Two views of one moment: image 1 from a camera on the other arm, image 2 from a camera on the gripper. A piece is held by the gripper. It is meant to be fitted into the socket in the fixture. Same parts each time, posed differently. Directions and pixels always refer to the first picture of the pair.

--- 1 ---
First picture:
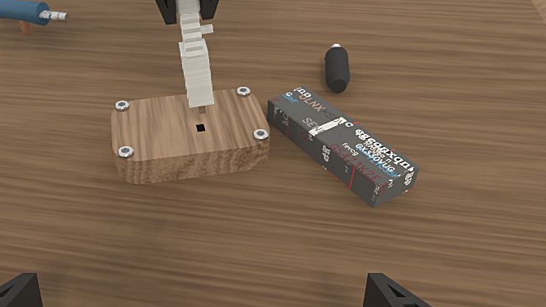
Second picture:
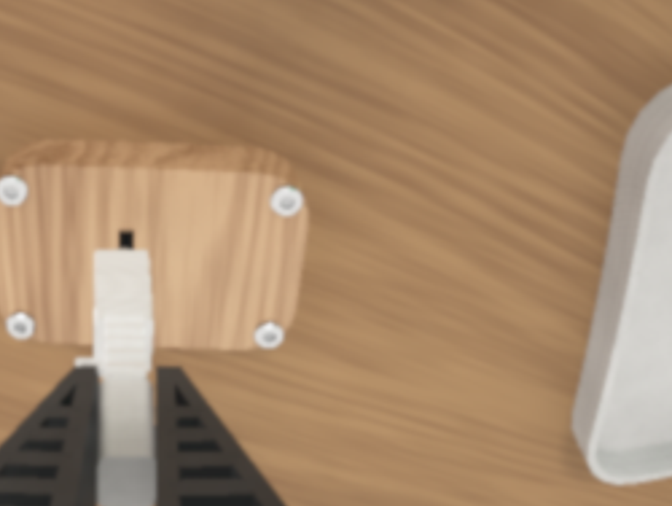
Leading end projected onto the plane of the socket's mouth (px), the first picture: (202, 130)
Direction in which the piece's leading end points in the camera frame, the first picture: [0.09, 0.68, 0.73]

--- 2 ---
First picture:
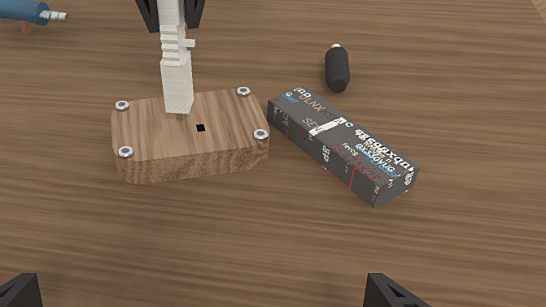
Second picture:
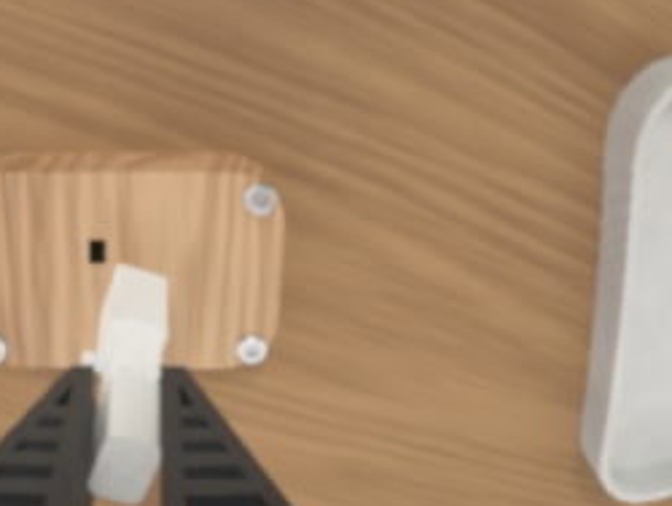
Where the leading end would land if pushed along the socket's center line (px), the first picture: (181, 122)
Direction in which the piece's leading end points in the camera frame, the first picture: [0.02, 0.69, 0.72]

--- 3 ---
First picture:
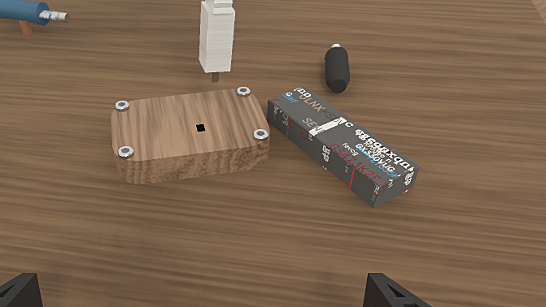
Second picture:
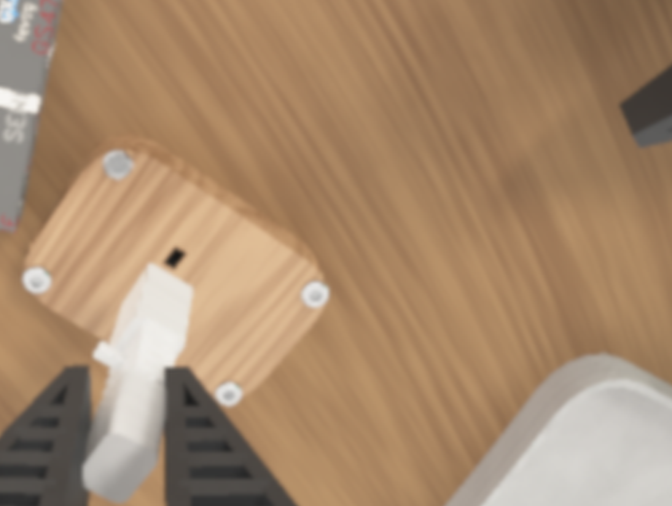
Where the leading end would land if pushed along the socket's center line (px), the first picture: (215, 129)
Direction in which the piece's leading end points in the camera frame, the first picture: [-0.07, 0.73, 0.68]

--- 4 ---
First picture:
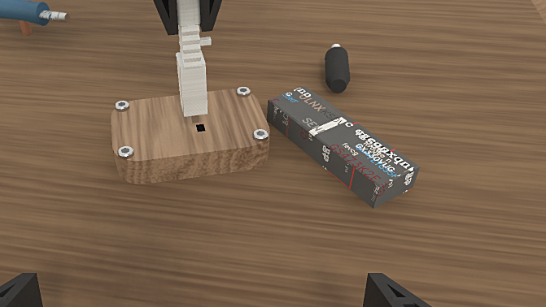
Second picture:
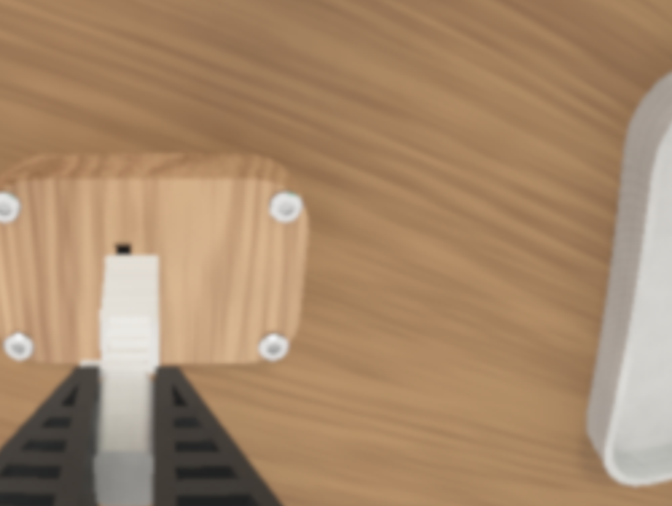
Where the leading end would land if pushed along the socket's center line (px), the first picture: (195, 129)
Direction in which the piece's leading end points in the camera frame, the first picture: [0.02, 0.69, 0.72]

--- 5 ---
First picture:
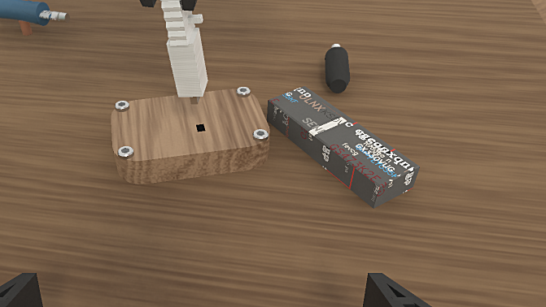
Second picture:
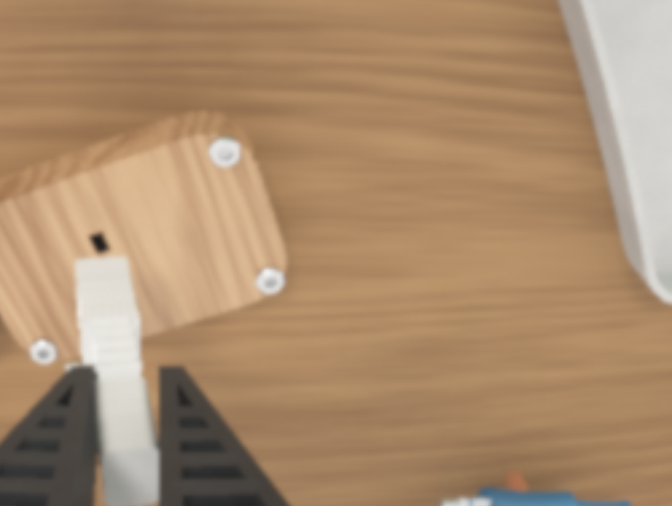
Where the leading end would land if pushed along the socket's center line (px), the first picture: (197, 133)
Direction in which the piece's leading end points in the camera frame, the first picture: [0.13, 0.66, 0.74]

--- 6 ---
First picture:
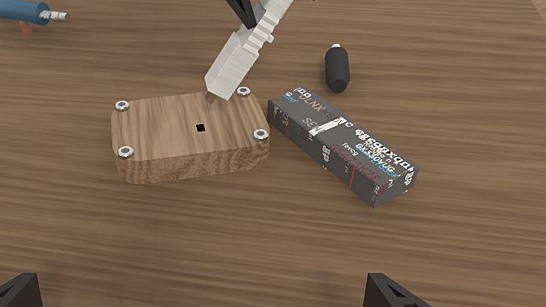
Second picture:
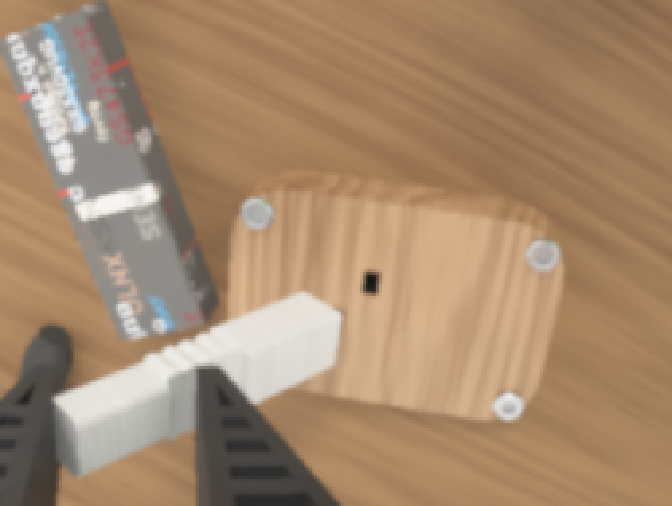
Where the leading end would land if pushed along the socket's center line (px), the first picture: (209, 123)
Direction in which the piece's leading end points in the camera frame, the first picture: [-0.54, 0.65, 0.53]
